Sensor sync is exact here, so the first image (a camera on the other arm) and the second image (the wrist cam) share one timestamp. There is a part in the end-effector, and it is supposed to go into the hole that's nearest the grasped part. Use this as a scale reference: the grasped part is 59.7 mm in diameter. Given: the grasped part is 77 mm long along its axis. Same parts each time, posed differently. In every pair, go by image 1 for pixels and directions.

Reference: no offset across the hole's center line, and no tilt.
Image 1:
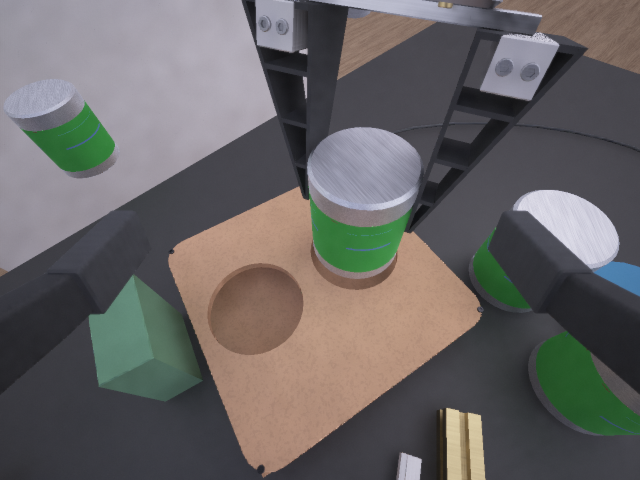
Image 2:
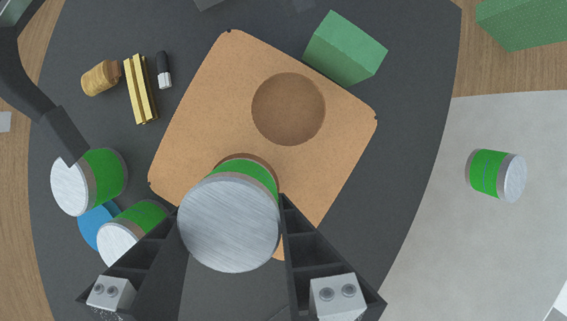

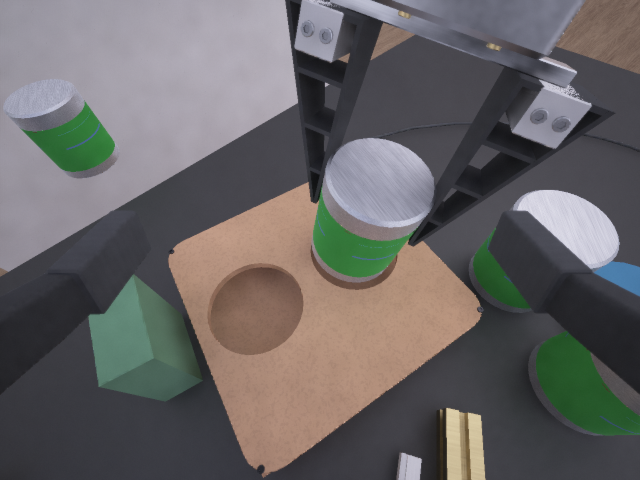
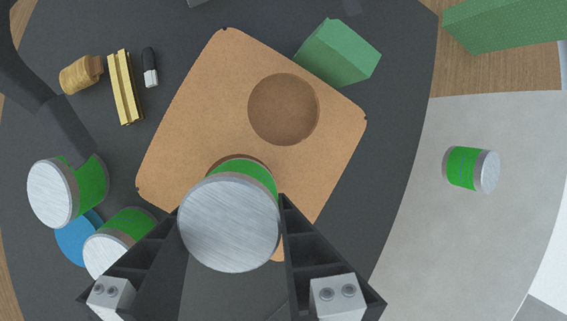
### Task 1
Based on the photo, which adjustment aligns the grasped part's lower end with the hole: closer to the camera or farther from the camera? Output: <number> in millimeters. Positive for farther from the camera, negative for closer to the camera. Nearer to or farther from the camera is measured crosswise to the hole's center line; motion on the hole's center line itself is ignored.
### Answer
-1
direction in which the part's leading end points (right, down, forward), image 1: [-0.12, 0.48, 0.87]
